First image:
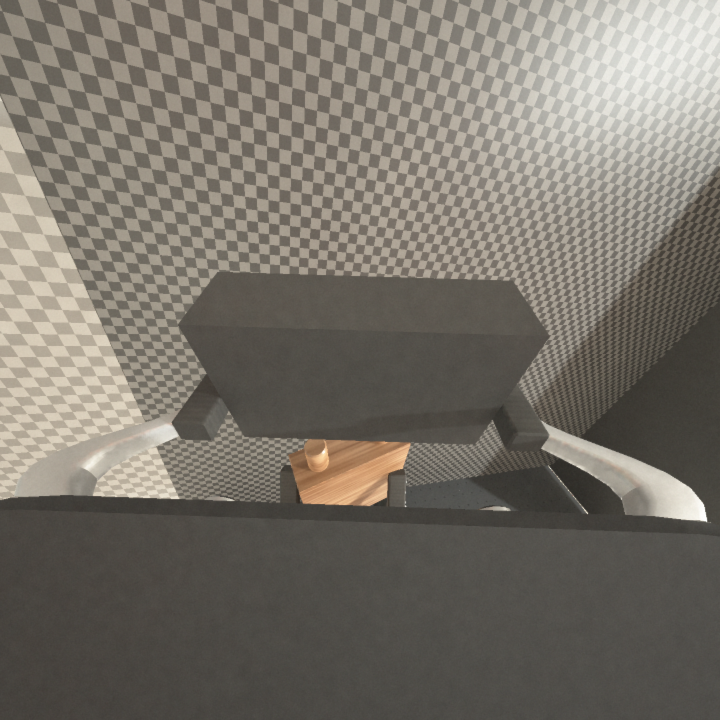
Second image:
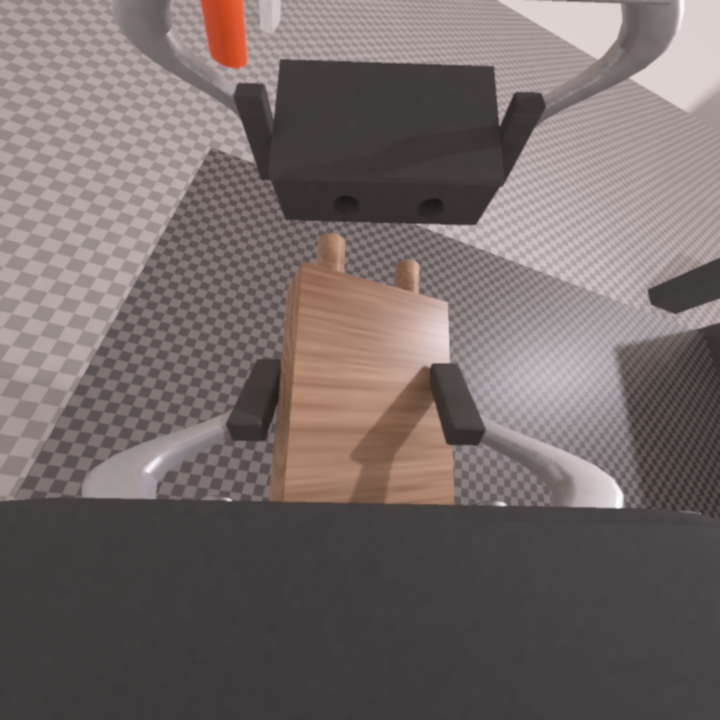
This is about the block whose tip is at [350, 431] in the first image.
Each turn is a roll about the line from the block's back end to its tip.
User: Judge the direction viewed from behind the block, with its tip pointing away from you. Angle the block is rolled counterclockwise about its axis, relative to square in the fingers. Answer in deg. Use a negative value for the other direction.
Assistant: -26

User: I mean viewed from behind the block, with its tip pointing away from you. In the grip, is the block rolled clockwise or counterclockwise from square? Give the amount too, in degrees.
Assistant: clockwise, 26 degrees

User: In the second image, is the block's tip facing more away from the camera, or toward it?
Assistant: away

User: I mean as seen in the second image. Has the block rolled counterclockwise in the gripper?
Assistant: no

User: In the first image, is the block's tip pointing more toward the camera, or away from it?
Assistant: toward

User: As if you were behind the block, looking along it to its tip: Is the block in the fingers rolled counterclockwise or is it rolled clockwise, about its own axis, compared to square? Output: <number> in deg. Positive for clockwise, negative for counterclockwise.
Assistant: 26
